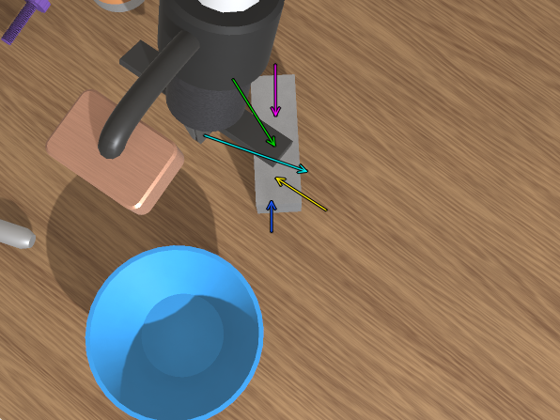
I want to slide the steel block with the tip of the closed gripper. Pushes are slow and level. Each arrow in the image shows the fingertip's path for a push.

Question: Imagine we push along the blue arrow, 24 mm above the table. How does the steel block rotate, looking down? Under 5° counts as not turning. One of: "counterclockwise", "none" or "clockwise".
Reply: none
